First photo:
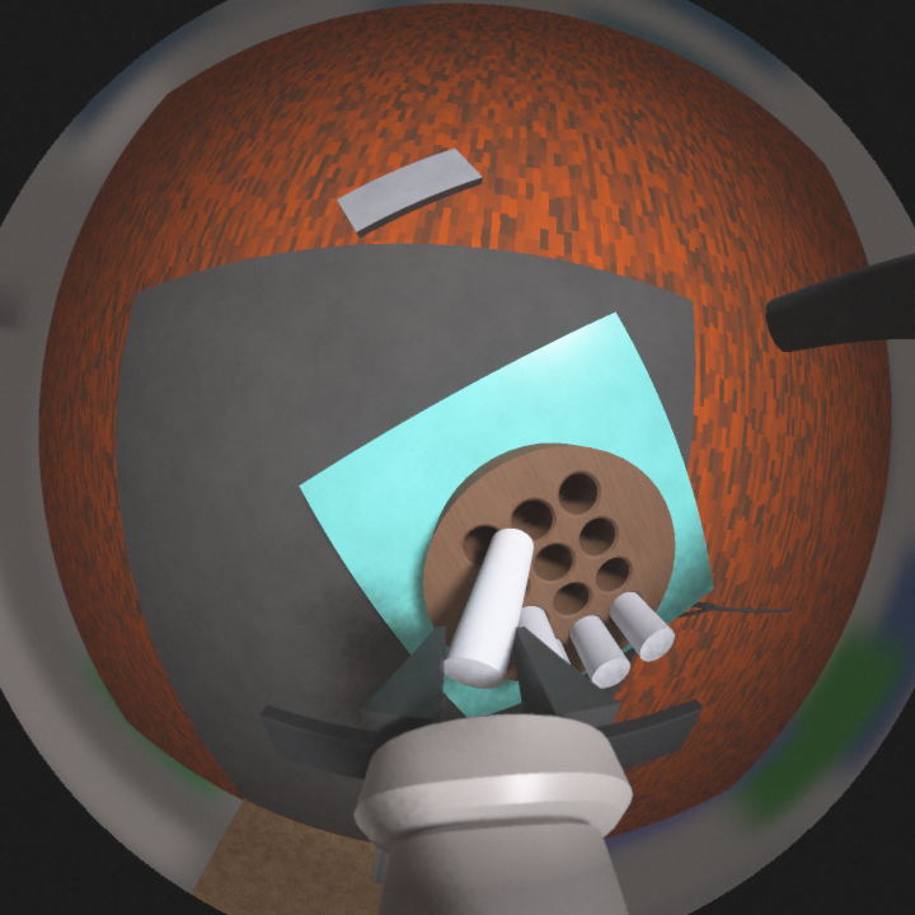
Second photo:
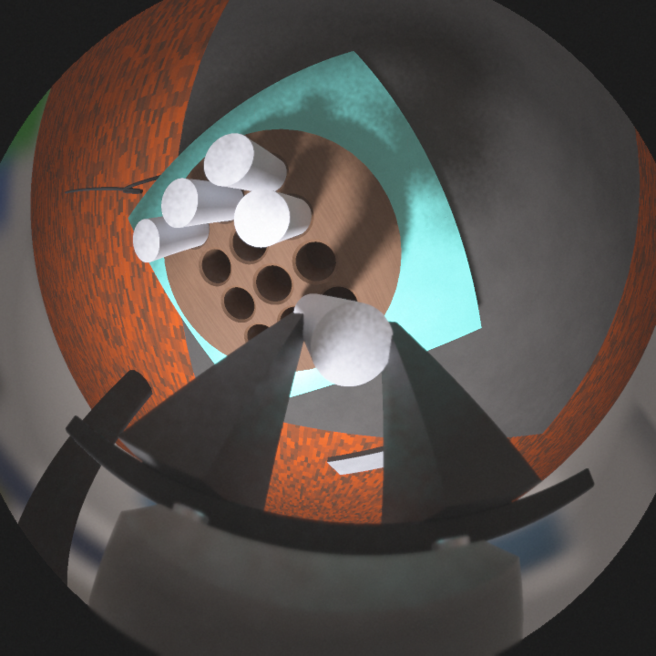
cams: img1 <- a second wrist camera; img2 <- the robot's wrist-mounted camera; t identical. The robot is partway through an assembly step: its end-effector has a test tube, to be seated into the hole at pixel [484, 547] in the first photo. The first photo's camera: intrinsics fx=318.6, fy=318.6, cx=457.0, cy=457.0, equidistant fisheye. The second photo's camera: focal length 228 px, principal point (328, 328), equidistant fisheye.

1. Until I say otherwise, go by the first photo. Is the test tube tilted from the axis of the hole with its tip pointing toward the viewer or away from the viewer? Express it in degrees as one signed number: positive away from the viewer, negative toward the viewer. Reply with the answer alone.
-13
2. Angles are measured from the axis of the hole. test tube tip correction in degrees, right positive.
-21
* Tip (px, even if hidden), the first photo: (512, 544)
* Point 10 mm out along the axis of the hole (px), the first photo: (485, 553)
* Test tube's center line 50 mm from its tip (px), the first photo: (495, 603)
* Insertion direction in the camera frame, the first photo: [0.02, -0.09, 1.00]
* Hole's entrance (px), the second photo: (338, 306)
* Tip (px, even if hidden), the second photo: (313, 312)
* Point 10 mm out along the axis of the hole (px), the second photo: (337, 311)
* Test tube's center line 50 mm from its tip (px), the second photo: (326, 324)
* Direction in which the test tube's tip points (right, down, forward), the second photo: [-0.20, -0.17, 0.96]
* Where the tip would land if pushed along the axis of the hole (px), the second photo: (314, 309)
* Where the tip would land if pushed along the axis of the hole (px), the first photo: (511, 541)
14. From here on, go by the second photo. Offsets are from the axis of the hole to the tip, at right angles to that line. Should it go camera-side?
Yes.
